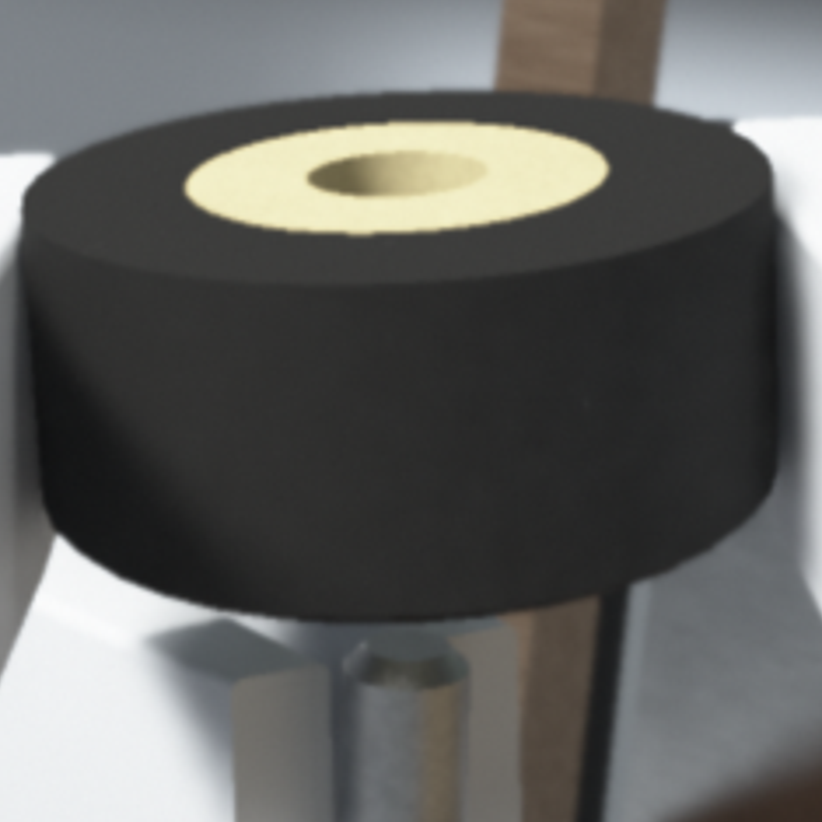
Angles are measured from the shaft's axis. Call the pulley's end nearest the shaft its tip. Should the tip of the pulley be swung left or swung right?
It should be swung left.
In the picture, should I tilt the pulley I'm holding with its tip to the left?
Yes
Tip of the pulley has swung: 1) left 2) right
2
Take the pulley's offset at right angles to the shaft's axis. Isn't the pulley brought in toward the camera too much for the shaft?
Yes
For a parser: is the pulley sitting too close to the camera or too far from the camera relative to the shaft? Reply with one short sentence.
It is too close to the camera.
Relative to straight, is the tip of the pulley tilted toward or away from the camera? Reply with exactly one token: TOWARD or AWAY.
AWAY
